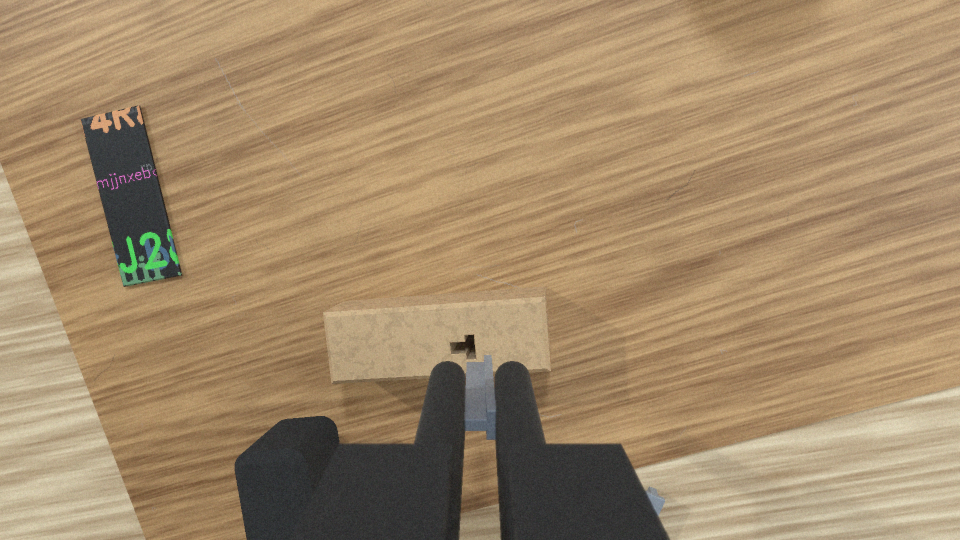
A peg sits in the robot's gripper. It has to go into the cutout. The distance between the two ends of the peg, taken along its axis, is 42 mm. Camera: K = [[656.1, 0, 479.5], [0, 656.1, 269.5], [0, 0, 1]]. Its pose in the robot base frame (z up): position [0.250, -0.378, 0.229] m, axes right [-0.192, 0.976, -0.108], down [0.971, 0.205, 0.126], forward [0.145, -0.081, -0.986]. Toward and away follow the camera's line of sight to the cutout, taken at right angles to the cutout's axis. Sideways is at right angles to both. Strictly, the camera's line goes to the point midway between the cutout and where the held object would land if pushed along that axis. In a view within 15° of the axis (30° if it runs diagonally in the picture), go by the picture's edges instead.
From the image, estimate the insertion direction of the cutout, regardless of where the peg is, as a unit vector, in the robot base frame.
[0.00, 0.00, -1.00]

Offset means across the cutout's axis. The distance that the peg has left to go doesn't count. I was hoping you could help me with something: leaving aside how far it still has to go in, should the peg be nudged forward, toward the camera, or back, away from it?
back

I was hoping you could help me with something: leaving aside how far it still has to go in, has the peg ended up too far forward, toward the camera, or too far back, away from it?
forward

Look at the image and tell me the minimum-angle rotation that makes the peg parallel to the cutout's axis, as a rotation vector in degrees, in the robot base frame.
[7, -2, 0]

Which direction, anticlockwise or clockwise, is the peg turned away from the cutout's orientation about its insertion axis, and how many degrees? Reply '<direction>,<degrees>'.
clockwise,5

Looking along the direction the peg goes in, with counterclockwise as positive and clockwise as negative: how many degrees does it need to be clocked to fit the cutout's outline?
5°

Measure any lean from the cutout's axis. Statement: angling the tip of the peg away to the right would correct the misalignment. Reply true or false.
true

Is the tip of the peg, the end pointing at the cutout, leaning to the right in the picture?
No
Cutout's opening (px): [462, 348]
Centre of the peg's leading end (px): [479, 366]
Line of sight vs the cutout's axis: 16 degrees
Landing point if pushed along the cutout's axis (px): [487, 345]
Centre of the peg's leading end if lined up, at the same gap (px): [450, 369]
